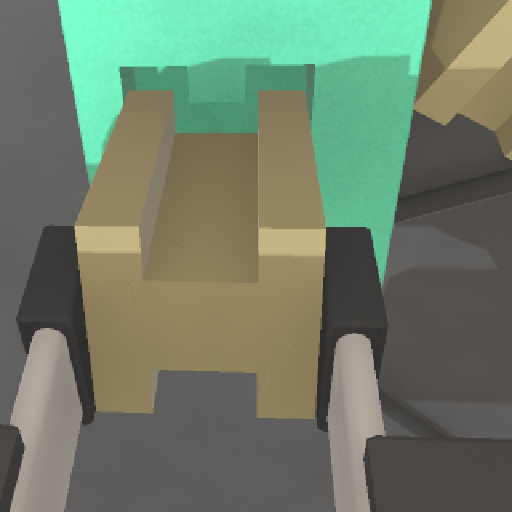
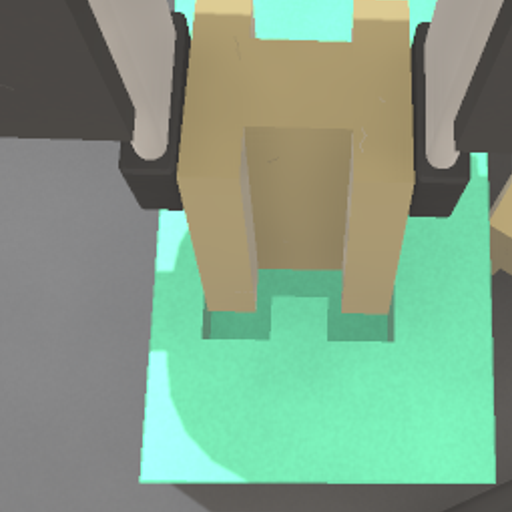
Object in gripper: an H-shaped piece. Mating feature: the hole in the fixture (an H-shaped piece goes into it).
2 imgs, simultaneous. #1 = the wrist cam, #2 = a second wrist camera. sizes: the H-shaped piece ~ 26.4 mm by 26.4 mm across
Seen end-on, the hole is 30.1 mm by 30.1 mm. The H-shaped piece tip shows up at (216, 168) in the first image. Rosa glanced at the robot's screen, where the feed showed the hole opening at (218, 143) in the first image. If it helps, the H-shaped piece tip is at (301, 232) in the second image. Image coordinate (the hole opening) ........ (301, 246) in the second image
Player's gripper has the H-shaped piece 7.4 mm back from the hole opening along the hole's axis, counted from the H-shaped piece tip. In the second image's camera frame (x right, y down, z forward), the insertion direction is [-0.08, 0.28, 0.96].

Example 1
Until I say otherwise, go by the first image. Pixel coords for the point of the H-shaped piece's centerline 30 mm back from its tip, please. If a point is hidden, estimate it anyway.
(206, 278)
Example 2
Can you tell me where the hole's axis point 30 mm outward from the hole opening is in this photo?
(212, 278)
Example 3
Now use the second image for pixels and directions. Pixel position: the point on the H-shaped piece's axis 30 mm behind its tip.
(300, 126)
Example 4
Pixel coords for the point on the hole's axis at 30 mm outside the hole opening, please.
(301, 196)
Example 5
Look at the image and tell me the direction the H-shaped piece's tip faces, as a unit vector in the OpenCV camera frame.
[-0.07, 0.49, 0.87]
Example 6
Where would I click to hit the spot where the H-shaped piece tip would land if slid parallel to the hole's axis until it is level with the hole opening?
(301, 243)
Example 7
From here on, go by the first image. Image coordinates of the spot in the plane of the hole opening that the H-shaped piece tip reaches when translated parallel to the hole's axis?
(218, 140)
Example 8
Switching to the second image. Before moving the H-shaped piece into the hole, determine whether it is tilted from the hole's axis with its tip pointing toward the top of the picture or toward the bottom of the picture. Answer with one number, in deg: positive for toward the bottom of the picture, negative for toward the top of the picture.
12.9
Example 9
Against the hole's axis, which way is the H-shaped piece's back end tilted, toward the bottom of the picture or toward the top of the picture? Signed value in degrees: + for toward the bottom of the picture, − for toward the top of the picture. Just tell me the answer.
-12.9
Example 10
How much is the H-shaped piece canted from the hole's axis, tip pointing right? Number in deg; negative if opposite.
0.5
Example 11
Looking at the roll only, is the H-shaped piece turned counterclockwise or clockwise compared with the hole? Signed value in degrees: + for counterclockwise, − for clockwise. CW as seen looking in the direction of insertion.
0.0
